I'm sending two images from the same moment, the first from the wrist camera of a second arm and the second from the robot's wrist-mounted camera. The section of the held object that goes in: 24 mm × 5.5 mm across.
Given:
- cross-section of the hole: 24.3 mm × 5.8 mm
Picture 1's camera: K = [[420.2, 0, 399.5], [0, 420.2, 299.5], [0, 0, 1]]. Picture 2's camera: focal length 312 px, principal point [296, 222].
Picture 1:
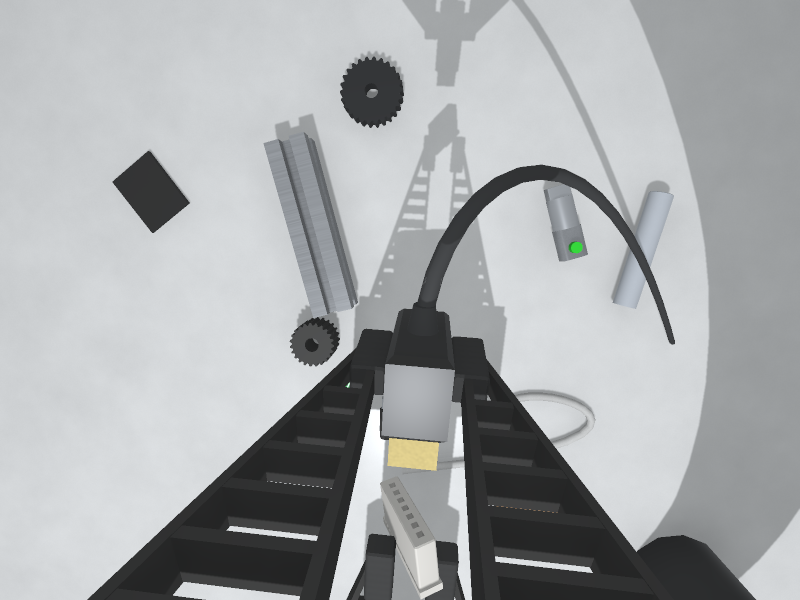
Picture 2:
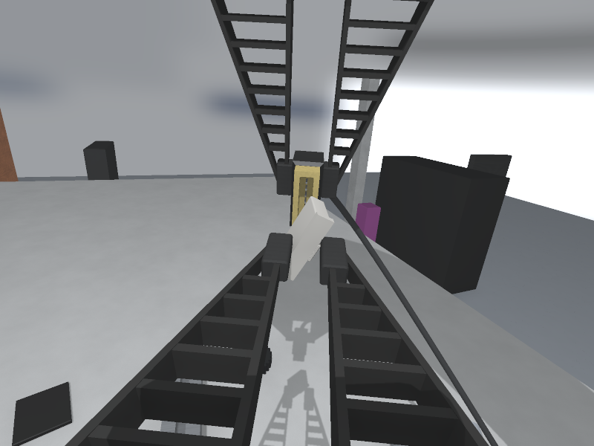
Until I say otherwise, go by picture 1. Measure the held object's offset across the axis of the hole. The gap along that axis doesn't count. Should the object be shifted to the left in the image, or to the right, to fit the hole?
It should be shifted to the right.
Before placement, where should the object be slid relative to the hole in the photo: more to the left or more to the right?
It should be slid more to the right.
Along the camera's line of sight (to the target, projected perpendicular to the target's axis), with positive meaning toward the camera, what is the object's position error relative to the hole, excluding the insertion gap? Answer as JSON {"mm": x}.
{"mm": 2}
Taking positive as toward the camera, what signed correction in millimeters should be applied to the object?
-2 mm
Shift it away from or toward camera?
Away
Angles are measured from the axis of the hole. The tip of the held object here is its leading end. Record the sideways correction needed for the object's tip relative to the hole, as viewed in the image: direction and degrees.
Right, 9.1°
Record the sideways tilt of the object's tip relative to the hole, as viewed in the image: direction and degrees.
Left, 9.1°
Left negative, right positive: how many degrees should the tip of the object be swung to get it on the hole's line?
9.1°
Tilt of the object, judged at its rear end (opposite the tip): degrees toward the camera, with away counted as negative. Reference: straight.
-1.8°
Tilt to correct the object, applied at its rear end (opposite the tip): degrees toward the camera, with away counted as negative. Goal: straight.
1.8°
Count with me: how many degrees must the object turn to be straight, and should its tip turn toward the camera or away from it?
1.8 degrees, away from the camera.
